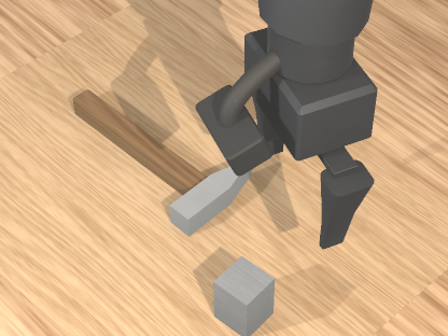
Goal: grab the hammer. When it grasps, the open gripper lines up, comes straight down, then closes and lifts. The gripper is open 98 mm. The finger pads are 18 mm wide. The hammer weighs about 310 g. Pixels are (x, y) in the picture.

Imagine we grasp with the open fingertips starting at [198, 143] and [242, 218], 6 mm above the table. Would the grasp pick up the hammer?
Yes
